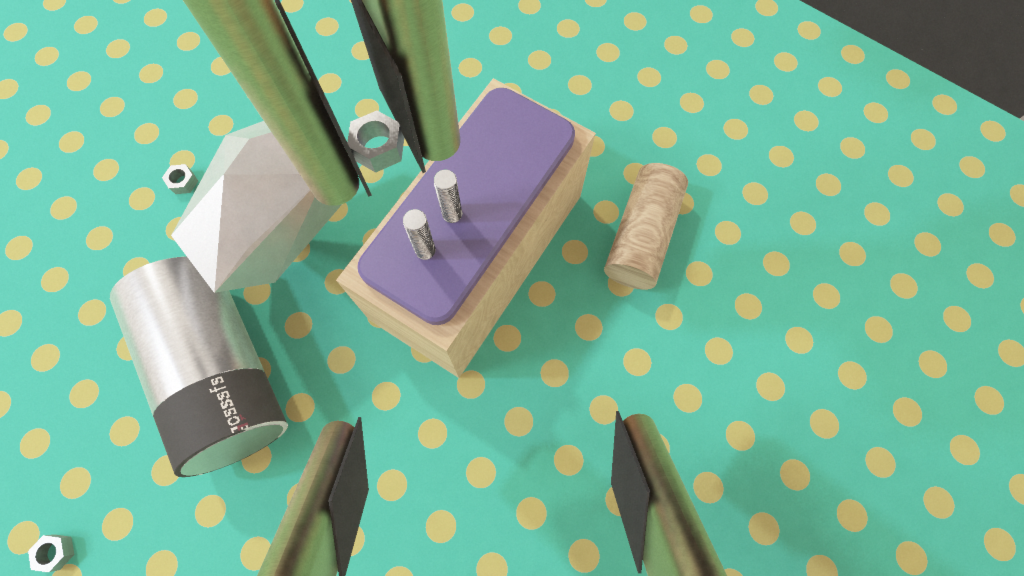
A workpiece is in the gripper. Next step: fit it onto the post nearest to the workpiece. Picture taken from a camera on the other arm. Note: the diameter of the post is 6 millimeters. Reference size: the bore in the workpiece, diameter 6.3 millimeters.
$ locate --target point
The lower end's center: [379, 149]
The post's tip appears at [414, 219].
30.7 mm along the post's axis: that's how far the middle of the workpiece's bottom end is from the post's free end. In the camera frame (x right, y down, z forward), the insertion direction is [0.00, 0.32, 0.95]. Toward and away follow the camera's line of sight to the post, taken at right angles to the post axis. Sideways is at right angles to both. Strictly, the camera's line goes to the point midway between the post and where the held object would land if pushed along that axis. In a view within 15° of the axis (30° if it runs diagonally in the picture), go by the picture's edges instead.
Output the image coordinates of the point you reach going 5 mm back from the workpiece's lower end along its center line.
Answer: [373, 134]
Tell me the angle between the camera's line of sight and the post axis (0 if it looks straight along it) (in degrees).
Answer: 27.0
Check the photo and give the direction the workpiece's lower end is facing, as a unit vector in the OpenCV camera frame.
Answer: [0.02, 0.36, 0.93]
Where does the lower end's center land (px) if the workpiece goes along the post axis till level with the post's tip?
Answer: [405, 216]
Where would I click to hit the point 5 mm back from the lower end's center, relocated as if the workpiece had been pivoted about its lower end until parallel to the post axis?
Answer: [374, 135]
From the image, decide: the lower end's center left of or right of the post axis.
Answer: Left
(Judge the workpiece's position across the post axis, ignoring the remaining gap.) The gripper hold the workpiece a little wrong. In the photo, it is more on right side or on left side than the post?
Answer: Left side
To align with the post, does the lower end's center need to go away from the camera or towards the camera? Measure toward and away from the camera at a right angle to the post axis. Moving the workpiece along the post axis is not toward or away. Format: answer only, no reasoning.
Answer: Towards
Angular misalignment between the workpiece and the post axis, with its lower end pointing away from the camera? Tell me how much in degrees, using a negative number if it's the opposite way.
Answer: -2.4
